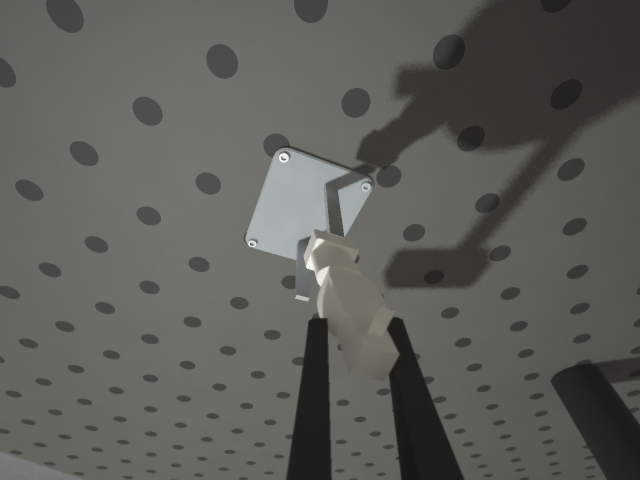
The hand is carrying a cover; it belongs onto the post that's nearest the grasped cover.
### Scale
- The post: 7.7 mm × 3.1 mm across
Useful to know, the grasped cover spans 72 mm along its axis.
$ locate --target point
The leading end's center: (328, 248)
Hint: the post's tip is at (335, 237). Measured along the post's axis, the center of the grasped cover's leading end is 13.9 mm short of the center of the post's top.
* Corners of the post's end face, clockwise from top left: (330, 233), (344, 237), (341, 242), (327, 237)
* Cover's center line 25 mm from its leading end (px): (338, 275)
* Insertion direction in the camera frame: [-0.02, -0.63, 0.77]
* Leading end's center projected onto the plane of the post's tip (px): (326, 230)
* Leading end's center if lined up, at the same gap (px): (338, 256)
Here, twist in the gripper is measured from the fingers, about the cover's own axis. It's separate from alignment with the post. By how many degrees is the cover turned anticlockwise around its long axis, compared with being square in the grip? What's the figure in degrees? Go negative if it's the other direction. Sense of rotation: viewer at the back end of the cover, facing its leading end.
-21.8
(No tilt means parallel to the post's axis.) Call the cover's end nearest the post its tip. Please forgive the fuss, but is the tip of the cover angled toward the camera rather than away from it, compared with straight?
No
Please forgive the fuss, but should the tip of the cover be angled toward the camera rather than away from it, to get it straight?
Yes
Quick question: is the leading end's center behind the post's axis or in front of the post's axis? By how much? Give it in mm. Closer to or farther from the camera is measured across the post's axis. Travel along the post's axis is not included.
5.2 mm in front
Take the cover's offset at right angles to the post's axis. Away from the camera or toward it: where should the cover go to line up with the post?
Away from it
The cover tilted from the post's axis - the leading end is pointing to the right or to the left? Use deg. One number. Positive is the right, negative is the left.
-7.8
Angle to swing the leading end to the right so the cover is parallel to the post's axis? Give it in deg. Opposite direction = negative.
7.8
